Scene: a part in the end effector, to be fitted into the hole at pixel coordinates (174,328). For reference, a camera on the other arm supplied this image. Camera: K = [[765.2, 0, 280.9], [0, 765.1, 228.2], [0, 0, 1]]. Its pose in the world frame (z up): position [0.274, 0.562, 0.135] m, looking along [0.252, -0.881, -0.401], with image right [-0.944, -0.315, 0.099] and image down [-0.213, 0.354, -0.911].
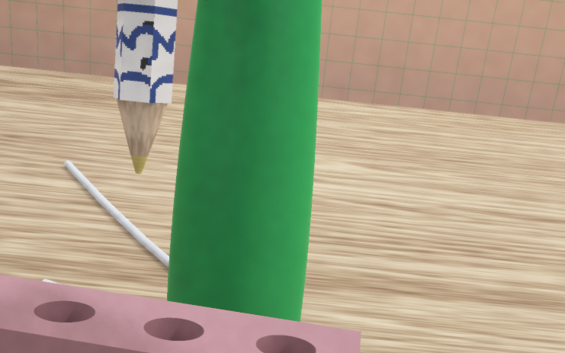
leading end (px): (138, 173)
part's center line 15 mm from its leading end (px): (143, 82)
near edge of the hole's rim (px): (174, 340)
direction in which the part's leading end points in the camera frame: [-0.09, 0.97, 0.22]
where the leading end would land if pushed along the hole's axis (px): (127, 313)
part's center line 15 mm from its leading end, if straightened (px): (145, 82)
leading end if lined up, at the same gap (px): (187, 184)
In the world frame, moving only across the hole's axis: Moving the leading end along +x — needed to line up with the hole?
no
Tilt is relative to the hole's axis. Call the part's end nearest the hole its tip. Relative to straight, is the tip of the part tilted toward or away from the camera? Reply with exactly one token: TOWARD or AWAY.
TOWARD
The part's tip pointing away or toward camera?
toward
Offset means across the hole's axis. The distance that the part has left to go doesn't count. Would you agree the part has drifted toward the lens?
No
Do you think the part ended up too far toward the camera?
No
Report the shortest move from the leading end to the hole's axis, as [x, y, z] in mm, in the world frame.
[-9.8, 1.8, 0.6]
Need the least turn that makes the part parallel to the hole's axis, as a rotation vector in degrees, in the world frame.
[-1, -2, 0]
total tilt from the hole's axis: 2 degrees
